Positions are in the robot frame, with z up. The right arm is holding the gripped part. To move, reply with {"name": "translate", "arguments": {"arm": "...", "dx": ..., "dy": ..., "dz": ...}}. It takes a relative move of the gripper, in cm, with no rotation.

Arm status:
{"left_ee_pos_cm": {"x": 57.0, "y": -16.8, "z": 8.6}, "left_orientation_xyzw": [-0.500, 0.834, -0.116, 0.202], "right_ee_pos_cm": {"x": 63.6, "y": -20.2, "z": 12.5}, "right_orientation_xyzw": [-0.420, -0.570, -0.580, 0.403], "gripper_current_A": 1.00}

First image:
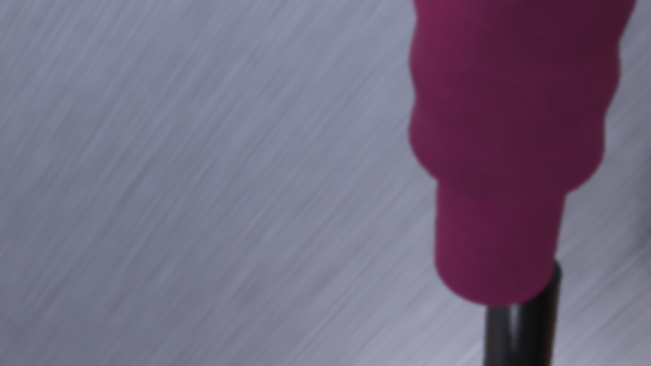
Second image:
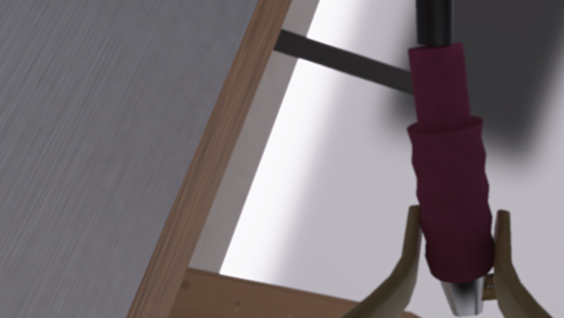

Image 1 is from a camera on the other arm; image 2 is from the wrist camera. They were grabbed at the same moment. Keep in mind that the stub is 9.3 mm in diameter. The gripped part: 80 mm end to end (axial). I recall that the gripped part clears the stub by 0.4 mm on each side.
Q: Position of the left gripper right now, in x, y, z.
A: {"x": 57.0, "y": -16.8, "z": 8.6}
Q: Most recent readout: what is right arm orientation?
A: [-0.420, -0.570, -0.580, 0.403]
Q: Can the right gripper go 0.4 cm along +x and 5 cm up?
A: {"name": "translate", "arguments": {"arm": "right", "dx": 0.4, "dy": 0.0, "dz": 5.0}}
